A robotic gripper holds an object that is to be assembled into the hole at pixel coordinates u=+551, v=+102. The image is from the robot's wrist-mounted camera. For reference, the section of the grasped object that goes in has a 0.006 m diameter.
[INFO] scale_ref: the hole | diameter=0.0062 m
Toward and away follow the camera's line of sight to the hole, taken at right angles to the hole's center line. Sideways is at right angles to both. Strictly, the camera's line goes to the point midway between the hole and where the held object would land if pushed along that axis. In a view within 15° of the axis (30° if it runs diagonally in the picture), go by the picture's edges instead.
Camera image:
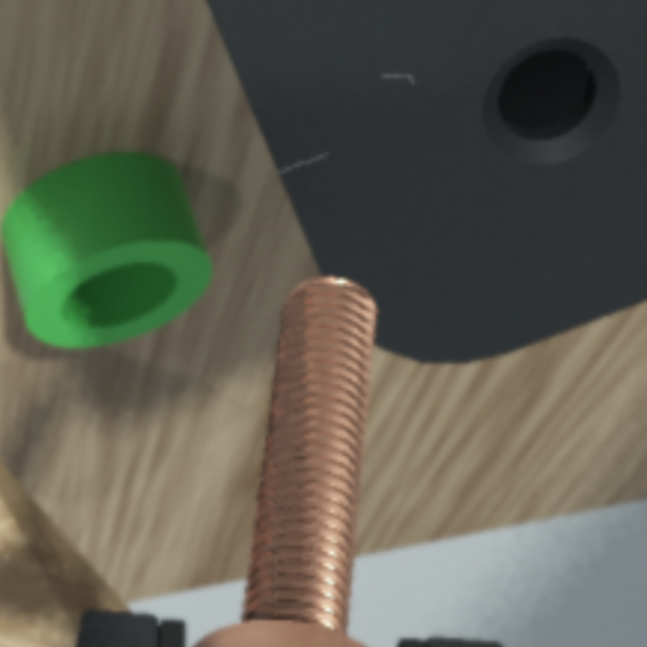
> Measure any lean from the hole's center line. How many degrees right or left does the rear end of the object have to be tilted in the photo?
18.3° right.

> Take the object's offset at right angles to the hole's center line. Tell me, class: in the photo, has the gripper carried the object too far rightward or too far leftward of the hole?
It has carried it too far leftward.

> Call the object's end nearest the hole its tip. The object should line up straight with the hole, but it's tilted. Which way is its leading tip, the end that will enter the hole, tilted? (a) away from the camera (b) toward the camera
b

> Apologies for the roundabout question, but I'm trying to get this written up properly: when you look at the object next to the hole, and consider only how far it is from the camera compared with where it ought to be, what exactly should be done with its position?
Move it closer to the camera
